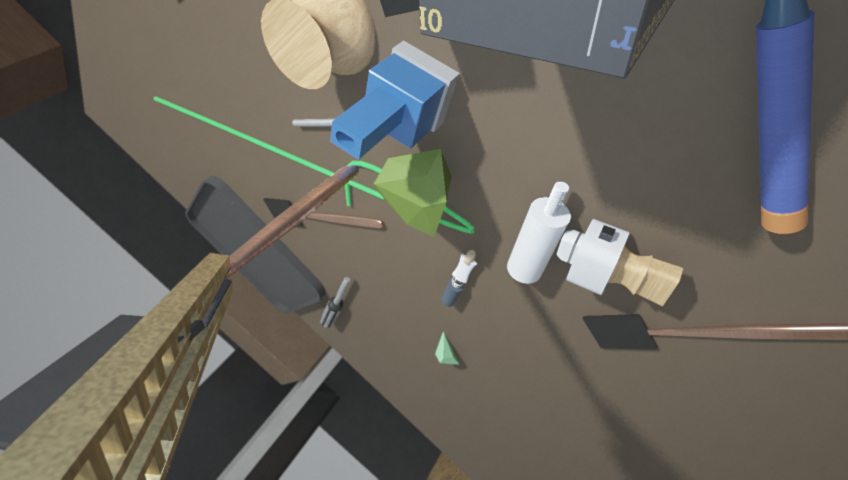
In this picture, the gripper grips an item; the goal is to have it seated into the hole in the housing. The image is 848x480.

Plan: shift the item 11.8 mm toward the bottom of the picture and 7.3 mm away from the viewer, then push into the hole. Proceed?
No. That move goes the wrong way. Tilt the item's back end 2.3 degrees toward the bottom of the picture and 18.6 degrees away from the viewer, pivoting on its leading end. Roll it 34.1 degrees clockwise, as seen from its back end. Move the item 11.8 mm toward the top of the picture and 7.3 mm away from the viewer. Then guide it straight in.
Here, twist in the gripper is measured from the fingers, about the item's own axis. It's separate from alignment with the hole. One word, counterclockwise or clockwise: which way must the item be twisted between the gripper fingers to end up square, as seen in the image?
clockwise
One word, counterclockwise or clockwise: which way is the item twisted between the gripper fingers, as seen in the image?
counterclockwise
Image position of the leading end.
(353, 168)
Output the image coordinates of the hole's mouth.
(345, 140)
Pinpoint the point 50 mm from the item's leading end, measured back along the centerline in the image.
(292, 216)
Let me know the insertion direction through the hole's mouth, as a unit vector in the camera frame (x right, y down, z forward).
[0.52, -0.63, 0.58]
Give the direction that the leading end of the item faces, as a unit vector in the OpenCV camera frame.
[0.33, -0.49, 0.81]
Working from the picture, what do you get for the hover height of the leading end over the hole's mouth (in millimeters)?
12.2 mm
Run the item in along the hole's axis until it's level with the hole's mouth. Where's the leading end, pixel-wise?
(369, 154)
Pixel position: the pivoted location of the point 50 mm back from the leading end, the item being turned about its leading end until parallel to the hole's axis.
(277, 235)
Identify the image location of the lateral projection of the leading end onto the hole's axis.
(329, 153)
